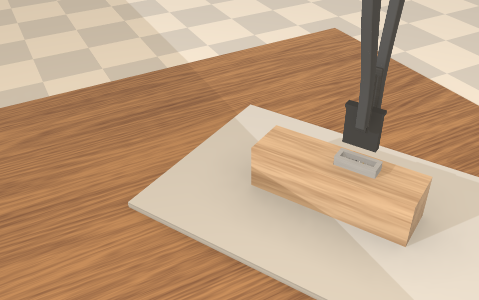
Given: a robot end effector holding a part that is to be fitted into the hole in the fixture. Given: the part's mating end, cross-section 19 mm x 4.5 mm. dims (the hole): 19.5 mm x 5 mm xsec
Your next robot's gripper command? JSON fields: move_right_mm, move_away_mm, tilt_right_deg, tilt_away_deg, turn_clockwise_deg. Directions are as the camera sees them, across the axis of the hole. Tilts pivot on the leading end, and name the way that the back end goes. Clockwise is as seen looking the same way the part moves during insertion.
{"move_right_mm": 0.0, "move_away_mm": 0.0, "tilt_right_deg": 0, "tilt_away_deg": 0, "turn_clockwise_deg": 0}

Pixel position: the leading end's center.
[360, 145]

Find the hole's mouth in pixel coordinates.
[358, 159]

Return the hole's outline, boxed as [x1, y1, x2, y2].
[339, 151, 376, 167]

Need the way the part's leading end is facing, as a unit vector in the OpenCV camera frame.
[0.02, 0.82, 0.58]

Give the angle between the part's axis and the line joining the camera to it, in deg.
56.0

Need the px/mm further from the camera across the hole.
1.1

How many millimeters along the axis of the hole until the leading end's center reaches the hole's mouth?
9.0 mm

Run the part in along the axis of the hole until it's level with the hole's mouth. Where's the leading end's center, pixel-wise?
[358, 159]

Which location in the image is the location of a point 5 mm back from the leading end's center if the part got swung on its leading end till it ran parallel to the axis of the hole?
[361, 137]
